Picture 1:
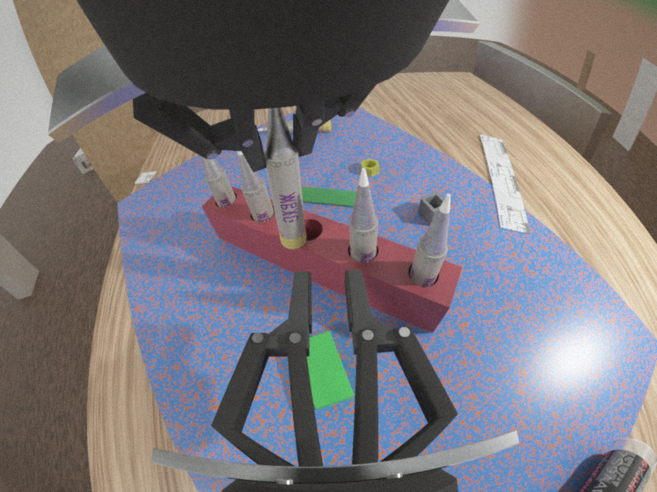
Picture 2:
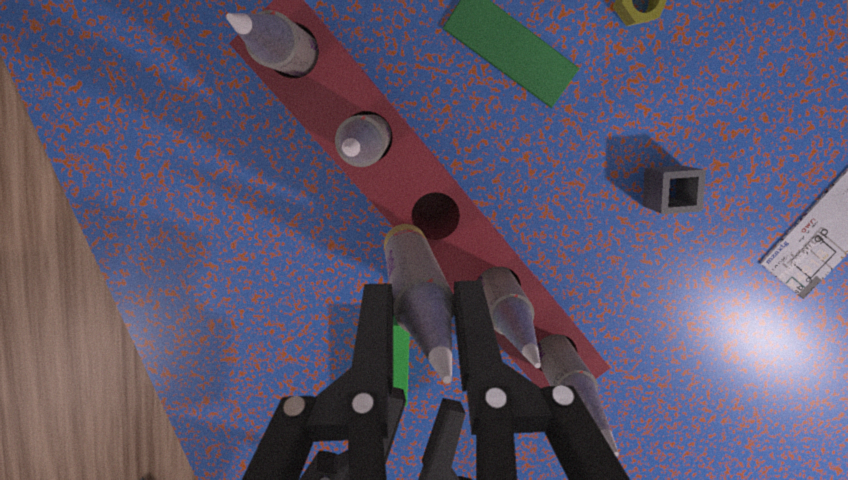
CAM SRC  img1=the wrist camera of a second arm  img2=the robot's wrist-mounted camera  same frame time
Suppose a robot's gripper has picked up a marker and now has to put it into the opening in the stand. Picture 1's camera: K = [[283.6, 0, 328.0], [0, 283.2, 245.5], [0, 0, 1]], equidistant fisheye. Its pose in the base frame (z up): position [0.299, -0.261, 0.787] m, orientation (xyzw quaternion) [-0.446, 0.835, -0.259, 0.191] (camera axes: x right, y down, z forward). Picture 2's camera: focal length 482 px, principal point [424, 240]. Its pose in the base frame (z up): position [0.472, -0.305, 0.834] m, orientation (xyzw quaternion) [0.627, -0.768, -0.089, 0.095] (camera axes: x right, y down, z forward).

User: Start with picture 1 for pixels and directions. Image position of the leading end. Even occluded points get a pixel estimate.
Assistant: [293, 239]

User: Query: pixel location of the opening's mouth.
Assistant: [308, 229]

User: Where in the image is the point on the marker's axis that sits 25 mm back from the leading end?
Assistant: [289, 213]

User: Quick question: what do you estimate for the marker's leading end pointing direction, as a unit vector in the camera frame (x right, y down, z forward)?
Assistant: [0.01, 0.63, 0.77]

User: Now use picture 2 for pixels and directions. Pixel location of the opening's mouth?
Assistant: [435, 216]

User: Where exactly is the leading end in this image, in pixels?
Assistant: [404, 243]

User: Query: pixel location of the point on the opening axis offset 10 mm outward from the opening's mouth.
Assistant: [436, 221]

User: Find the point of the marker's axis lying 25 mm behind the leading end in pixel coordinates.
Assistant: [410, 261]

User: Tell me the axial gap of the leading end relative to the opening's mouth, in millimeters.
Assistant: 7 mm

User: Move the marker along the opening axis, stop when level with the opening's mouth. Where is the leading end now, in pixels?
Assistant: [405, 239]

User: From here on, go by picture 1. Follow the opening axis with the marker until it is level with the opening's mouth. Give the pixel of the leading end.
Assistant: [295, 245]

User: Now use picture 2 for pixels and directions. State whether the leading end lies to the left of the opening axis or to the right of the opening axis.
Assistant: left

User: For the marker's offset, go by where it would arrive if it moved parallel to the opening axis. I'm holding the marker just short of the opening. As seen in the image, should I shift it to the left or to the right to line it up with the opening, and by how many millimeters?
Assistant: To the right, 13 mm

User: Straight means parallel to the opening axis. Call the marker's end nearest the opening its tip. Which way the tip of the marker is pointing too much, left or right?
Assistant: It points too much to the left.

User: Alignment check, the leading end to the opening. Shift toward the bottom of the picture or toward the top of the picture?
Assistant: up

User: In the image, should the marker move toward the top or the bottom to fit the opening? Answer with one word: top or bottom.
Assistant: top

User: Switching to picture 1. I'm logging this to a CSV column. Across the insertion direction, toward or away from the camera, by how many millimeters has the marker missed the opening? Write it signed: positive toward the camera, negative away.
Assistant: 12
